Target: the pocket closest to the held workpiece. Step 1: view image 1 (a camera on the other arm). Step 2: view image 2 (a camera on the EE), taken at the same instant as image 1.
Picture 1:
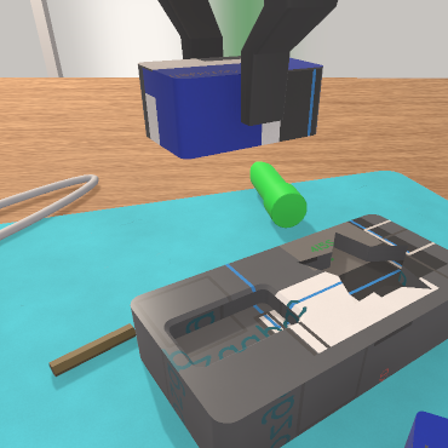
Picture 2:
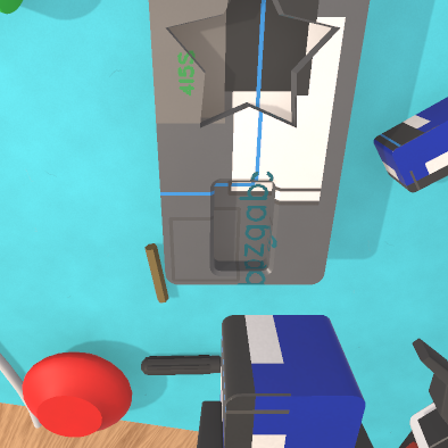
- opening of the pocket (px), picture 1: (235, 320)
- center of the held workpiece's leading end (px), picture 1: (233, 134)
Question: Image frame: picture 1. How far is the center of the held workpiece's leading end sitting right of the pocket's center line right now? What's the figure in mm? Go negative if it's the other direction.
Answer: +0.1
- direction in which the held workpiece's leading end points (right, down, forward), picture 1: [-0.04, 0.82, 0.57]
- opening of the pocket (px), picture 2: (243, 230)
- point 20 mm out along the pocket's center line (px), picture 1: (235, 284)
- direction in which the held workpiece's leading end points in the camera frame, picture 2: [0.00, -0.39, 0.92]
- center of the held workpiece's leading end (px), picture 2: (270, 384)
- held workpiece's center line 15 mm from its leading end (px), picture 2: (280, 441)
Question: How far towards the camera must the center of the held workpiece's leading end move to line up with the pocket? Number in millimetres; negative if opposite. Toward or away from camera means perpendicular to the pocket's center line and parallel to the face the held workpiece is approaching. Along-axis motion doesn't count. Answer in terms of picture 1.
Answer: +0.4
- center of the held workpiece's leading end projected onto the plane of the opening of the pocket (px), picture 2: (242, 229)
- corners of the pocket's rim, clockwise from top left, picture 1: (165, 324), (264, 284), (303, 316), (198, 366)
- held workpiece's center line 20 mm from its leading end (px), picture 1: (233, 69)
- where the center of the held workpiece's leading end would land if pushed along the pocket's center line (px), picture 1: (236, 319)
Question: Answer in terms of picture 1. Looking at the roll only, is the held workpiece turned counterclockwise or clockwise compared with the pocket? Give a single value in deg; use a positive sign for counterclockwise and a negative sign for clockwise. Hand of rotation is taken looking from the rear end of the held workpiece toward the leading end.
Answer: 0
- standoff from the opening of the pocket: 82.9 mm
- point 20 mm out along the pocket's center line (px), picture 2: (247, 254)
